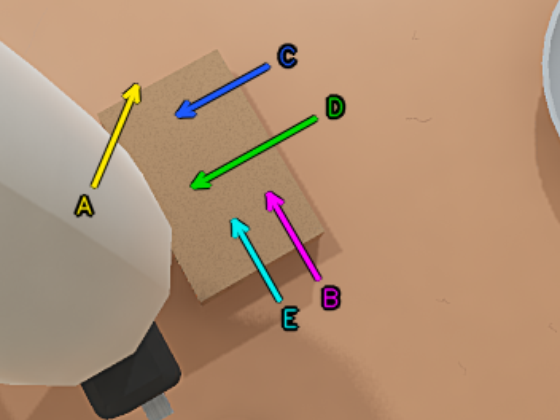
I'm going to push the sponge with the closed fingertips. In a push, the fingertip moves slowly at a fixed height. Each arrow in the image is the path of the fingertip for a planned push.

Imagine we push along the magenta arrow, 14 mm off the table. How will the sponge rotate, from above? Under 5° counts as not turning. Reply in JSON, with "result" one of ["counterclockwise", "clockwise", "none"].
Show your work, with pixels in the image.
The push goes from (318, 278) to (269, 194).
In the image, it goes mostly up.
The center of mass is at (209, 177).
The push's line passes right of the center of mass.
Pushing up, right of the center of mass, turns it counterclockwise.
Answer: {"result": "counterclockwise"}
